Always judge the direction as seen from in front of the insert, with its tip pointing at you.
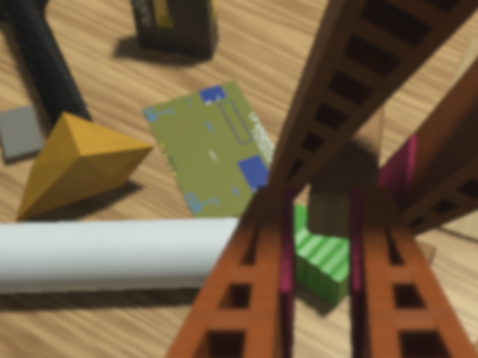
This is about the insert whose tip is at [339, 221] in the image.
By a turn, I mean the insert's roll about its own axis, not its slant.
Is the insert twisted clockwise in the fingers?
no
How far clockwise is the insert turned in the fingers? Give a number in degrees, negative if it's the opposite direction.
-26
